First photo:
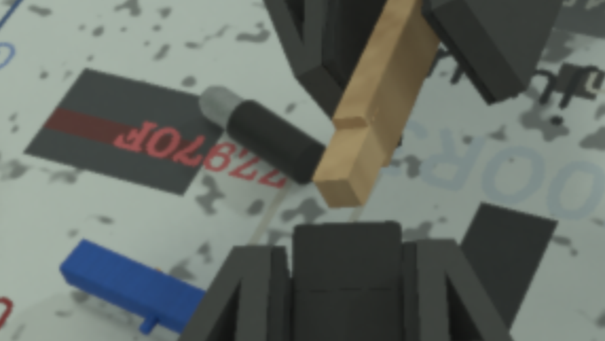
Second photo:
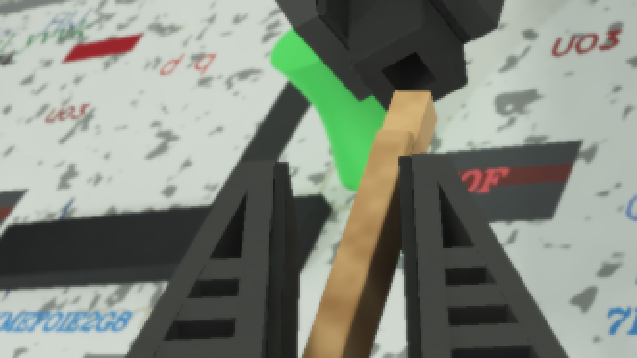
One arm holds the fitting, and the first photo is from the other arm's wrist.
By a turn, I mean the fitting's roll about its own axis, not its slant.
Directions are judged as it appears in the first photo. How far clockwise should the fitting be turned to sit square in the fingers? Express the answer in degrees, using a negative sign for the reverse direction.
-10
